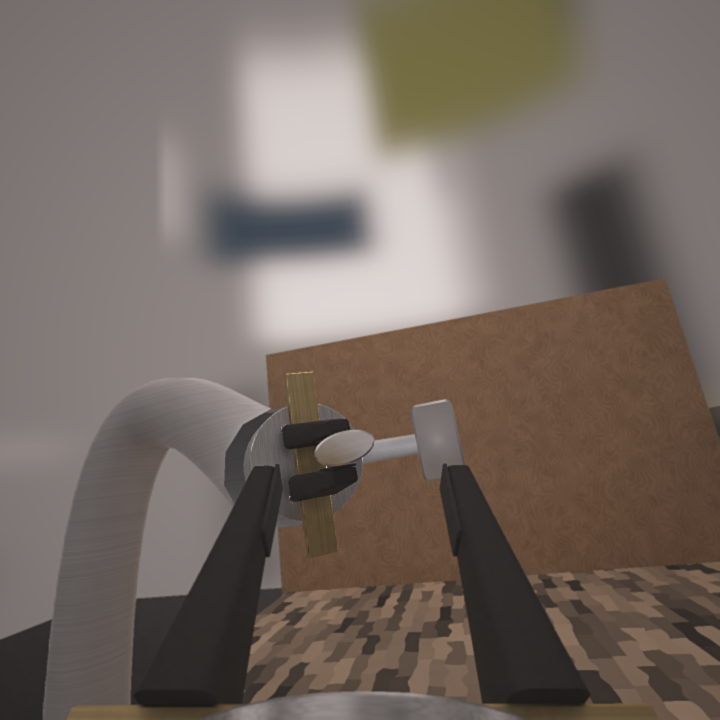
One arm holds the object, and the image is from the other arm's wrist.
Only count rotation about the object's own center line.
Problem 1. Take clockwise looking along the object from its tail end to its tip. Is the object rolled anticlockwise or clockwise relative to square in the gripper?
clockwise

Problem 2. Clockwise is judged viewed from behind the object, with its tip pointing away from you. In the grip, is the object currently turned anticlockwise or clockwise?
clockwise

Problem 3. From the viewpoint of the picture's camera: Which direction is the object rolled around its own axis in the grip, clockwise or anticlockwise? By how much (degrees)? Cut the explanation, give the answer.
7° anticlockwise

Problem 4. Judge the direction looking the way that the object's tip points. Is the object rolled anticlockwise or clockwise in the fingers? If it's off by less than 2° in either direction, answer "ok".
clockwise
